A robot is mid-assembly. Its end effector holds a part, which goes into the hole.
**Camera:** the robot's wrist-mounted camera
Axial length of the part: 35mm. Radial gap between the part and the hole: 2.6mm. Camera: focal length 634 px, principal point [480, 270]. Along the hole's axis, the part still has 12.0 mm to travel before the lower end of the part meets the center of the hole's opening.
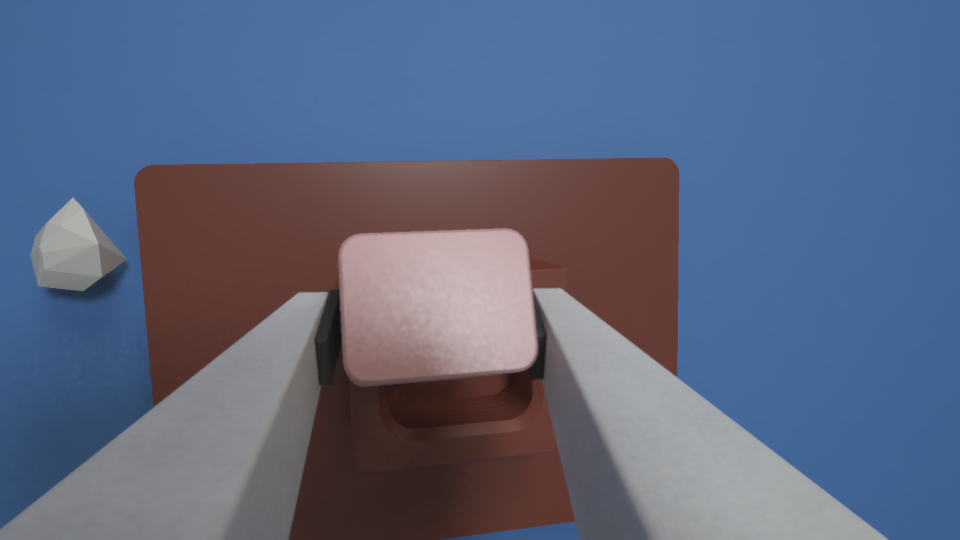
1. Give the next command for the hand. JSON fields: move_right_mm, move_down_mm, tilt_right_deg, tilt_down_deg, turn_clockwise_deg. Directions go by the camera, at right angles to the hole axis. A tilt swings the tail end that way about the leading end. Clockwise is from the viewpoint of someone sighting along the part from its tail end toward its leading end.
{"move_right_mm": 11.1, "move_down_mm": 12.1, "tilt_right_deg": 0, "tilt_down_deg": 17, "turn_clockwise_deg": 0}
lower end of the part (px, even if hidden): [416, 327]
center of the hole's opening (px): [462, 369]
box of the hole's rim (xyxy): [384, 306, 535, 435]
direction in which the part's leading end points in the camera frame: [-0.19, 0.19, 0.96]
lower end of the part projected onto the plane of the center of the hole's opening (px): [410, 316]
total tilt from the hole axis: 17°
